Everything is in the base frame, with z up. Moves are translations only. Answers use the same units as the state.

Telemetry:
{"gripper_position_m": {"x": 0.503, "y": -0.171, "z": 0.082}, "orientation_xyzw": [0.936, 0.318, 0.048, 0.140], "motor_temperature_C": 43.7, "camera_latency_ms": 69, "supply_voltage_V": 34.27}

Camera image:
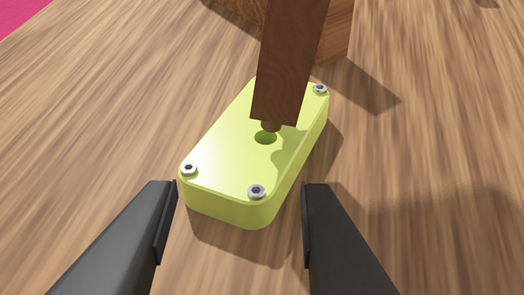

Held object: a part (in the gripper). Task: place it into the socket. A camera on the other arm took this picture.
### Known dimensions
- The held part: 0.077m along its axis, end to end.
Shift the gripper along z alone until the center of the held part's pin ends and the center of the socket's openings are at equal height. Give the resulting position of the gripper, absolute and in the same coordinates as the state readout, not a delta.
{"x": 0.503, "y": -0.171, "z": 0.074}
